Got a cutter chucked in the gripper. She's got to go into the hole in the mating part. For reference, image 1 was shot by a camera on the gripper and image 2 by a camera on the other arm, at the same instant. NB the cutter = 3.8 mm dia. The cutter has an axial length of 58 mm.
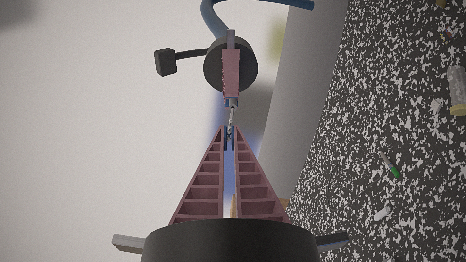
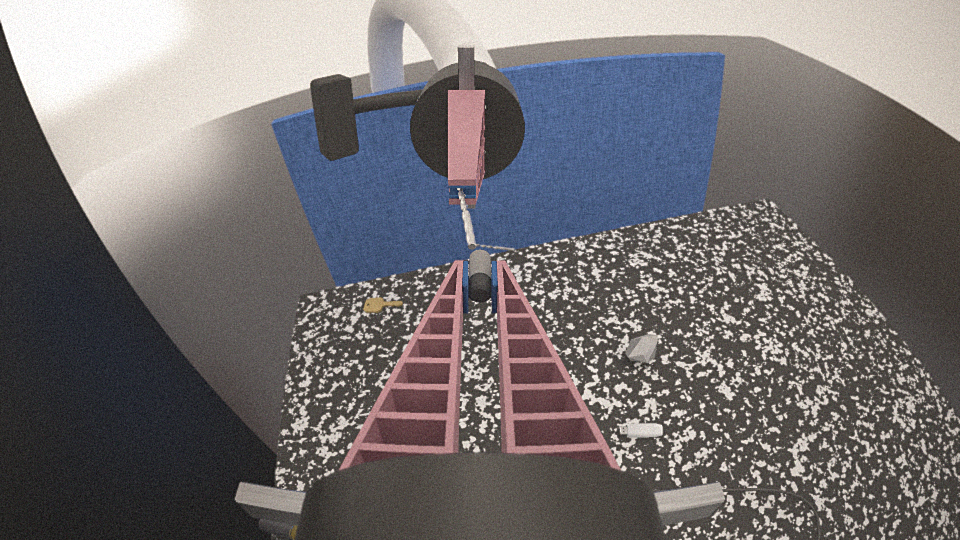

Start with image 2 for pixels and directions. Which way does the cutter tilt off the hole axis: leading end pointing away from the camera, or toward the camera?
Away
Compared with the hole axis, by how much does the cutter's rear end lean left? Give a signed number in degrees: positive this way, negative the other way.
8
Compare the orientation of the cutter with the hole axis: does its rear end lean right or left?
Left
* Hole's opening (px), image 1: [232, 107]
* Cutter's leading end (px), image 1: [232, 109]
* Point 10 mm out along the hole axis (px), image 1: [233, 113]
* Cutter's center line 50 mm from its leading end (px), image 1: [229, 135]
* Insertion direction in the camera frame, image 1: [-0.02, -0.60, 0.80]
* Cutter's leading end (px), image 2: [472, 246]
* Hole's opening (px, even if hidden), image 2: [480, 258]
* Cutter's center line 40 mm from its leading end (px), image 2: [462, 197]
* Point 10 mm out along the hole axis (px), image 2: [480, 245]
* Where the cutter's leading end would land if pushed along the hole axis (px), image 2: [472, 258]
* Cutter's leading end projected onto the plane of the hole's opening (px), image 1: [232, 105]
